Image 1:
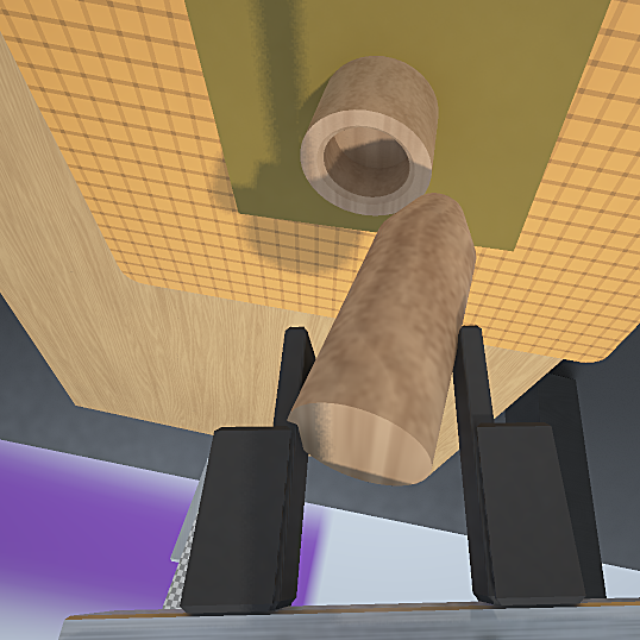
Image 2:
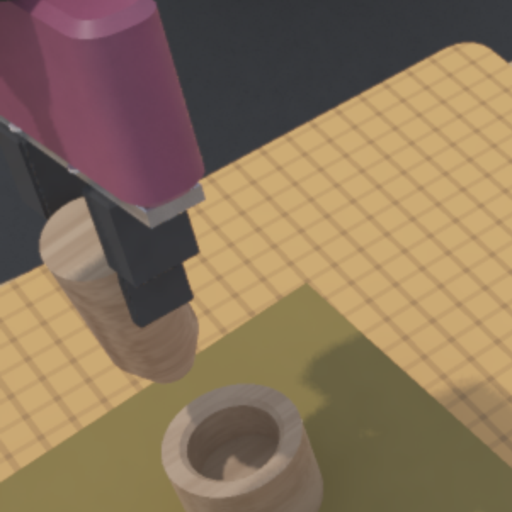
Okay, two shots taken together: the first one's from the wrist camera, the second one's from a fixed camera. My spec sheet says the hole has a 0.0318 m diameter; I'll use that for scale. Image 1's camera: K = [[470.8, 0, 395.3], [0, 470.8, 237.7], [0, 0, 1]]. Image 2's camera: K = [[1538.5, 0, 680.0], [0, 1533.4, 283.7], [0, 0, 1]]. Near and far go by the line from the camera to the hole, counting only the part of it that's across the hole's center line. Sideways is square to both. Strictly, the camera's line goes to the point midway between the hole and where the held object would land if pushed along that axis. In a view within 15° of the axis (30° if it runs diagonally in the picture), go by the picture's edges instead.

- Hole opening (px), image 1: (365, 168)
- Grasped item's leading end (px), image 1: (437, 215)
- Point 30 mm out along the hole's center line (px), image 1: (349, 227)
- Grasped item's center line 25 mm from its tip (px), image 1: (419, 267)
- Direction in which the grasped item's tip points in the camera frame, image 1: [0.27, -0.62, 0.74]
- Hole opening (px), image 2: (232, 439)
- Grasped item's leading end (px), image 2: (168, 360)
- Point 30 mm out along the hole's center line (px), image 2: (209, 386)
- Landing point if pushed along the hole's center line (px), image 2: (184, 397)
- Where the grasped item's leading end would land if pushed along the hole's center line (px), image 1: (441, 174)
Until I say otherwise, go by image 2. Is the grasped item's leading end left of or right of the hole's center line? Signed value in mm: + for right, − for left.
-9
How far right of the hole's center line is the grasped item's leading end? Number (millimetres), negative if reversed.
-9
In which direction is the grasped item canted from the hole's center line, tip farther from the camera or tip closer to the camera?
Farther
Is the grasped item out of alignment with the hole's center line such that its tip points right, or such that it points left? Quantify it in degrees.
3.8 degrees right
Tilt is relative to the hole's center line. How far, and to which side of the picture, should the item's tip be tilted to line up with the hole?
3.8° to the left
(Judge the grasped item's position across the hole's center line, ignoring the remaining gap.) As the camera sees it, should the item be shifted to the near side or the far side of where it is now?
the near side
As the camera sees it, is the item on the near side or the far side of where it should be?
the far side
